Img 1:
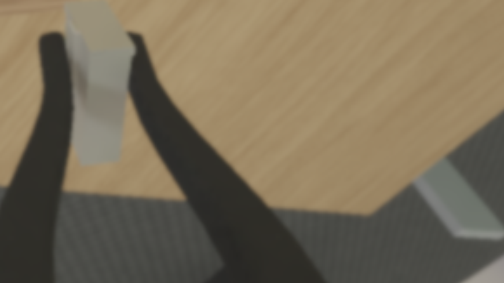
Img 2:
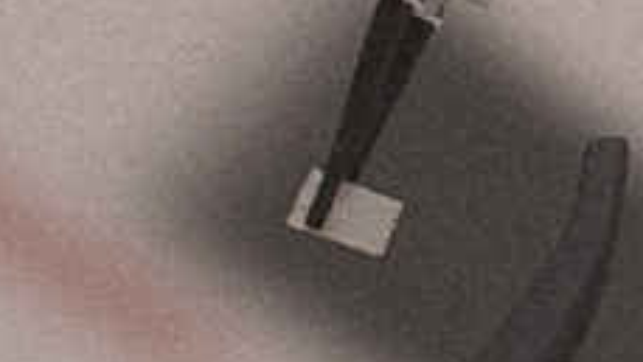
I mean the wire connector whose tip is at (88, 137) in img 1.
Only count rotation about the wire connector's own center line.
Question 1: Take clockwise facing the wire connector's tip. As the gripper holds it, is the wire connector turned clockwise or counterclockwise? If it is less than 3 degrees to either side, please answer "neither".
Clockwise
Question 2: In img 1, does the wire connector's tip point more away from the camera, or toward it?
Away
